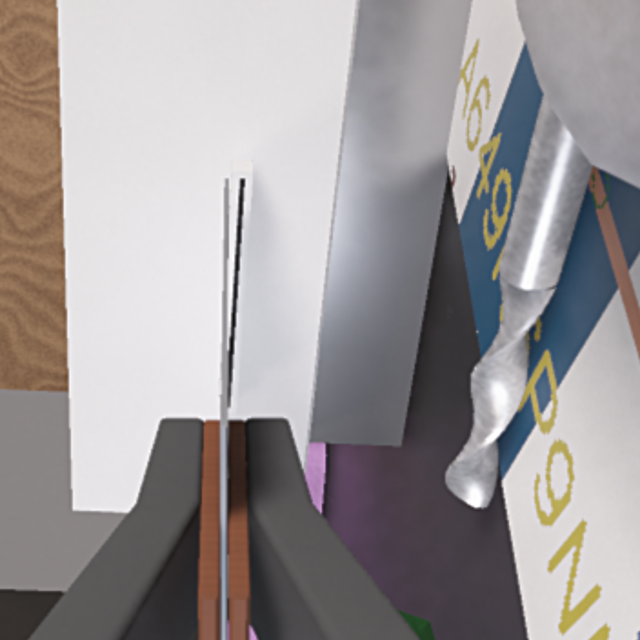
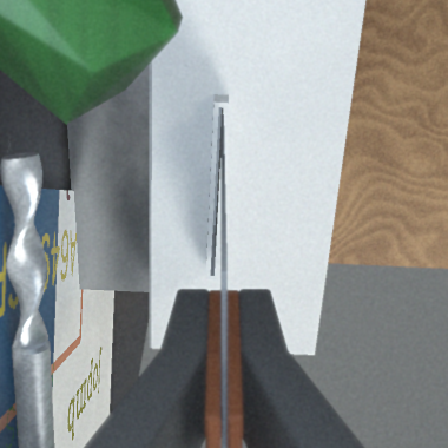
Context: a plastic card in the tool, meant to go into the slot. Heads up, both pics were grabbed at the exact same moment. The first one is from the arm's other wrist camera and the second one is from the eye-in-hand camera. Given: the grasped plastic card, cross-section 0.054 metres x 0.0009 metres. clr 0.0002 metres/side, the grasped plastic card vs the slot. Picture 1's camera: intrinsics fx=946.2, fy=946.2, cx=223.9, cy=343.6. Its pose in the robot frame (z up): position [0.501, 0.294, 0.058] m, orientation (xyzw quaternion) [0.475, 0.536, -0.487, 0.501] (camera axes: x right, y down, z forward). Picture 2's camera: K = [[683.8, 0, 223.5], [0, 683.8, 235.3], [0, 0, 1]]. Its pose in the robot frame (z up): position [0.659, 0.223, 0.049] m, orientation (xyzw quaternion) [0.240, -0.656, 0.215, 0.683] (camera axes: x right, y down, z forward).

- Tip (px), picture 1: [226, 299]
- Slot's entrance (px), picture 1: [234, 300]
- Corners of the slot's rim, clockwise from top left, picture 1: [238, 182], [245, 183], [230, 404], [225, 404]
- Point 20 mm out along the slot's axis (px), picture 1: [235, 345]
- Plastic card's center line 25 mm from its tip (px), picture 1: [225, 360]
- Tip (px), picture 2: [222, 203]
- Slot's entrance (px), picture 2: [216, 197]
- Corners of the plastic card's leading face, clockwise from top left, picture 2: [220, 118], [224, 118], [224, 279], [221, 279]
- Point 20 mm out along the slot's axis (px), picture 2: [215, 228]
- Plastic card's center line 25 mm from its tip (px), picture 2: [222, 243]
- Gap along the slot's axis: 2.1 mm
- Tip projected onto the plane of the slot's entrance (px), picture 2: [222, 200]
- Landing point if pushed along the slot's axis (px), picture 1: [226, 295]
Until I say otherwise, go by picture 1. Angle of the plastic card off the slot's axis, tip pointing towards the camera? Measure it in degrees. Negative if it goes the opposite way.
1.2
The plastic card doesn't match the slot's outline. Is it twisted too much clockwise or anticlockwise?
anticlockwise
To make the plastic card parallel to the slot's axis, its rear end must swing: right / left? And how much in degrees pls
0.4 degrees right
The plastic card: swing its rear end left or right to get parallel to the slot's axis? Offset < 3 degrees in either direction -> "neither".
neither
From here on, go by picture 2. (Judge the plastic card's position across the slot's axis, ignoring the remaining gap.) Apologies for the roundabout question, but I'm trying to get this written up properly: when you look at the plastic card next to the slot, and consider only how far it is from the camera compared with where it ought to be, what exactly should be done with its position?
Move it closer to the camera
